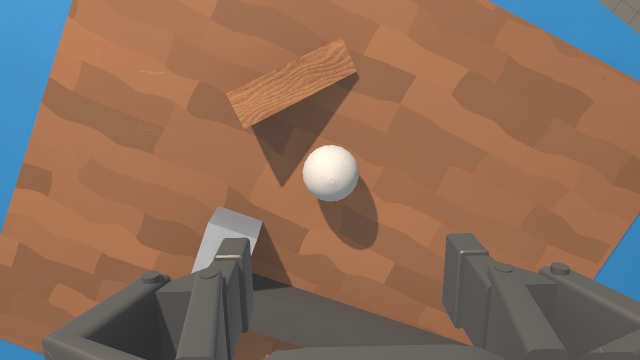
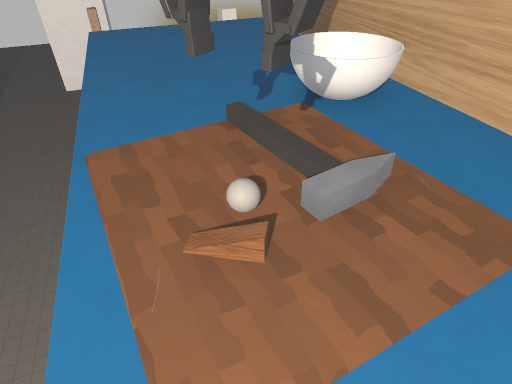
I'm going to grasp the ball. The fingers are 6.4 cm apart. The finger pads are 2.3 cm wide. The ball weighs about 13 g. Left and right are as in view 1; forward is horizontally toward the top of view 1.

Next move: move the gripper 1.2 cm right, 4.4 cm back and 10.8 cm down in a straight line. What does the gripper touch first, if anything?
Nothing
